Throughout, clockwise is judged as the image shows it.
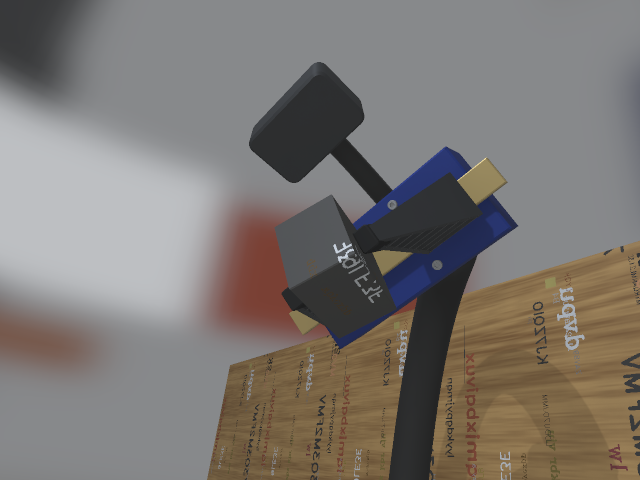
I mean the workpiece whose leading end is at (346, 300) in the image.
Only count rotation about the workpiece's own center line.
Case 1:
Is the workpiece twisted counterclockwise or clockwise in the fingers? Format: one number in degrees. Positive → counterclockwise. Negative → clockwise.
-16
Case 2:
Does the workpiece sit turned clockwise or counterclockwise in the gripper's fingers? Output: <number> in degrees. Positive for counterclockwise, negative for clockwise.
-16
